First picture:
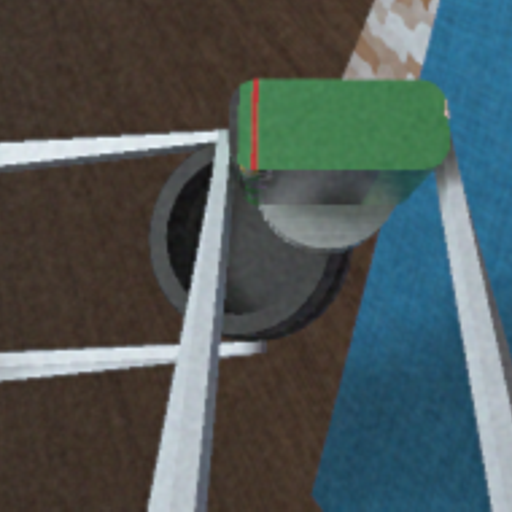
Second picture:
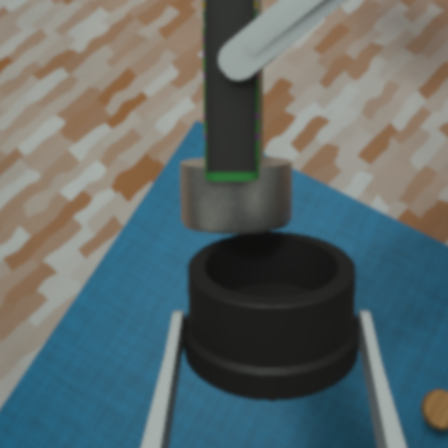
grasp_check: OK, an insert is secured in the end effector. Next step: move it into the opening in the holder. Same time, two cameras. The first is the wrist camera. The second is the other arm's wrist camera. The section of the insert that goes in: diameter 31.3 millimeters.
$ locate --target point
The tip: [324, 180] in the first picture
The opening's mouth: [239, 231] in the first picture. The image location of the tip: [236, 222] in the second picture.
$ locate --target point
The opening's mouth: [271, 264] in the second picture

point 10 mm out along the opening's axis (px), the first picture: [228, 228]
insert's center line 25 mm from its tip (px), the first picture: [329, 161]
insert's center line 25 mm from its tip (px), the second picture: [235, 134]
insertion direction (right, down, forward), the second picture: [0.00, 0.97, 0.25]
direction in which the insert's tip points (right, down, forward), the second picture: [0.01, 1.00, 0.06]
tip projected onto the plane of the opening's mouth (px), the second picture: [236, 232]
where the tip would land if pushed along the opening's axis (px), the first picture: [326, 181]
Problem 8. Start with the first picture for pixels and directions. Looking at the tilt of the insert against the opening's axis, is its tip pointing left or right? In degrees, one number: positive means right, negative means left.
-11.1
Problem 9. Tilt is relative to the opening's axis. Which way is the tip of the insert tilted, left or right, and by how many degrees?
Left, 11.1 degrees
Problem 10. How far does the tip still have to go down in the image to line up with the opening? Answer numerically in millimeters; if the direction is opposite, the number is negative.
10.5
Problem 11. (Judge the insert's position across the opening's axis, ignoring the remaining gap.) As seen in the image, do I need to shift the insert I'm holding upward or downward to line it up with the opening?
downward
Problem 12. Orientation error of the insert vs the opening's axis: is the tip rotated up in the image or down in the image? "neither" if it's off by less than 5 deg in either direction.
neither
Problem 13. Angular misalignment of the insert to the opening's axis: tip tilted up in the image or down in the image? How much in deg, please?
1.1 deg down
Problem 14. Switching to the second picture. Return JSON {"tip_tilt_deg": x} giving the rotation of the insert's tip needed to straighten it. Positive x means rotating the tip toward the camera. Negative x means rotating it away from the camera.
{"tip_tilt_deg": -11.1}
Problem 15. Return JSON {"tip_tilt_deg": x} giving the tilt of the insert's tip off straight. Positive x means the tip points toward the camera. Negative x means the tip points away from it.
{"tip_tilt_deg": 11.1}
